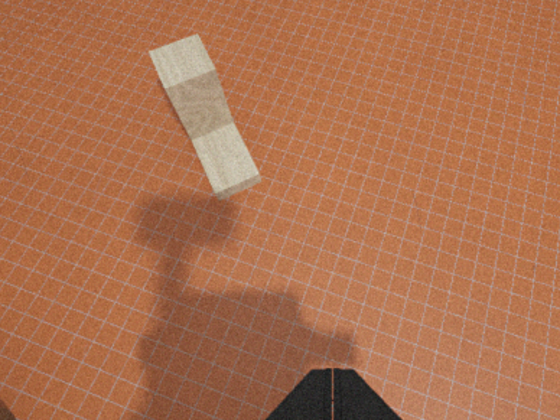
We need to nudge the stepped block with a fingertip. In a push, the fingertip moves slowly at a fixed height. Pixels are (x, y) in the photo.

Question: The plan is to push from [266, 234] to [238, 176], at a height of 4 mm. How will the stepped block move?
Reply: It slides along with almost no turn.
